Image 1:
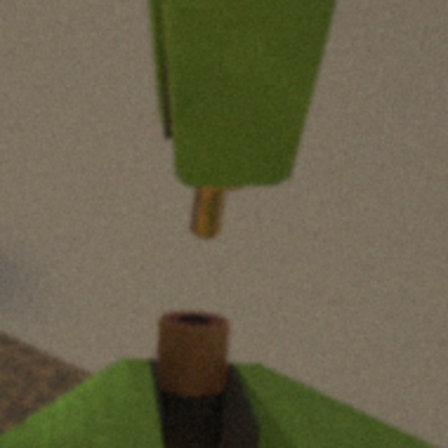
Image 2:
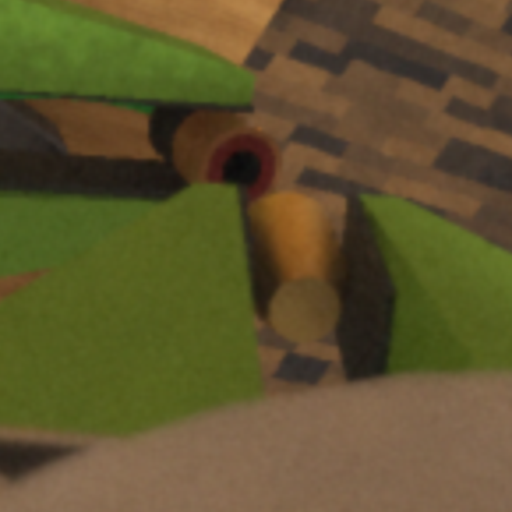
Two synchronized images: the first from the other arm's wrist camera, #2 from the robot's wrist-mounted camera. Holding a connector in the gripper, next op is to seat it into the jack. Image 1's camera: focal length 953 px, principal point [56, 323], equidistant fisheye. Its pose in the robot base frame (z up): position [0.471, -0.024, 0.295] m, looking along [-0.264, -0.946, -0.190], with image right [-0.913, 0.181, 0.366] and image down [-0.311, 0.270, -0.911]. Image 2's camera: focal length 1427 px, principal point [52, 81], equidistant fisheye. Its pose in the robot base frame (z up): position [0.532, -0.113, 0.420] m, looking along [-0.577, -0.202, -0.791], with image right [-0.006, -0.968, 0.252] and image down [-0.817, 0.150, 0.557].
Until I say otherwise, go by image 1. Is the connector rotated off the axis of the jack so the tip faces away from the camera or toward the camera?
away

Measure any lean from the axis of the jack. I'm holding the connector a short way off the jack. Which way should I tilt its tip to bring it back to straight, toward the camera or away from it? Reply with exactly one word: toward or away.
toward

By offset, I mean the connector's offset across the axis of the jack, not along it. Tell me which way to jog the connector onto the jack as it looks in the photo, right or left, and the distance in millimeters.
Left, 0.9 millimeters

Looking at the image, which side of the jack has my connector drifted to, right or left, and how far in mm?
Right, 0.9 mm

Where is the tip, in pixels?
[204, 234]

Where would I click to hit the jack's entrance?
[194, 319]

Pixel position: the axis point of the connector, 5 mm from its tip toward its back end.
[208, 208]

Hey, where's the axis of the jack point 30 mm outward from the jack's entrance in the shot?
[203, 150]

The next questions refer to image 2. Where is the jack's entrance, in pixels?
[241, 170]

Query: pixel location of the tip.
[277, 209]

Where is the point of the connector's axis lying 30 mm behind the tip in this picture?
[301, 297]

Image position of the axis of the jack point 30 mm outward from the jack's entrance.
[329, 240]

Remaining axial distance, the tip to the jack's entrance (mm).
15.5 mm

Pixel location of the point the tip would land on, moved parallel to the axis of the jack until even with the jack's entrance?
[235, 175]

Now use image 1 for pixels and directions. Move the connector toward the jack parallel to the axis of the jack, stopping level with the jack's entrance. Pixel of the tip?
[199, 321]
